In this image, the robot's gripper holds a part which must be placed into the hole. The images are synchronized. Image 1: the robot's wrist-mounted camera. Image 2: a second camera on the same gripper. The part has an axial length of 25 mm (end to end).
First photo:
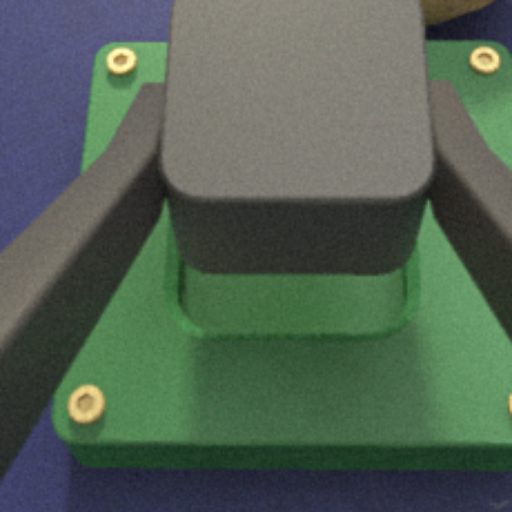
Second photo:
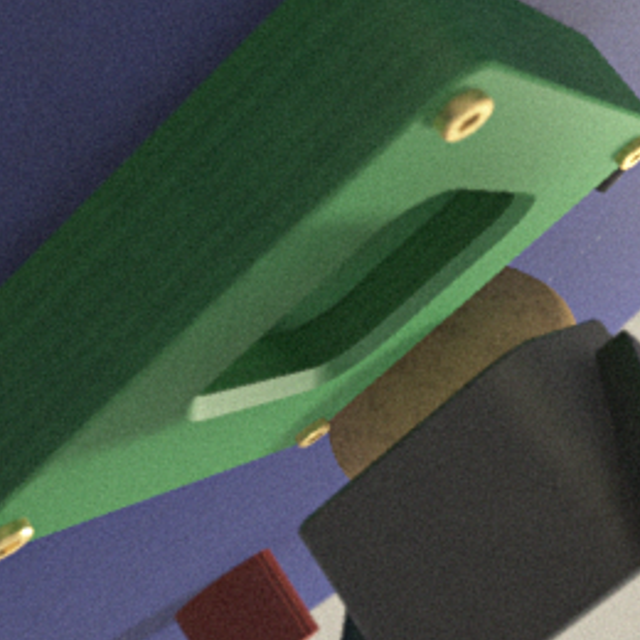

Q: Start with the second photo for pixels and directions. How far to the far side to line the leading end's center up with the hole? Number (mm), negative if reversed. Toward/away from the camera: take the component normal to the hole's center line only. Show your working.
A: The second photo: leading end at [457, 416], hole at [375, 301]
The first photo: leading end at [295, 168], hole at [291, 219]
Let g be the gap along the axis, d the offset away from the second photo's camera, and s the offset to the right in the second photo
s ≈ -0.1 mm
In the second photo it looks 16.9 mm out along the axis: 0.97 g + 0.23 d = 16.9
In the first photo it looks 8.0 mm out along the axis: 0.42 g + 0.83 d + 0.37 s = 8.0
Solving: g = 17.2 mm, d = 1.0 mm
So: -1.0
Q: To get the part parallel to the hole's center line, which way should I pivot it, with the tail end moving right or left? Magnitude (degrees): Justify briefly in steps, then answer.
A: Leading end at [457, 416]
20 mm back along its center line: [559, 559]
If it were straight, that would be at [560, 558]
The difference has a component of 1.0 px left
At about 8.86 px/mm, that's 1.0 / 8.86 = 0.1 mm
Its tail end leans asin(0.1 / 20) = 0° that way
So: 0°
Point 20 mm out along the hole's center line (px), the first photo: [292, 164]
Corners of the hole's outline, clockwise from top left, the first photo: [185, 122], [398, 122], [411, 329], [173, 328]
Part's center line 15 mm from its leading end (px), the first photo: [296, 118]
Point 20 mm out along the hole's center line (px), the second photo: [471, 434]
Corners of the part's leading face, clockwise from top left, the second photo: [282, 537], [513, 343], [603, 315], [416, 470]
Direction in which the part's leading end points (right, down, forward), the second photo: [-0.60, -0.76, 0.26]
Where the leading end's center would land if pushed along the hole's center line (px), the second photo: [375, 302]
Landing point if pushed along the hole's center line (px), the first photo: [294, 215]
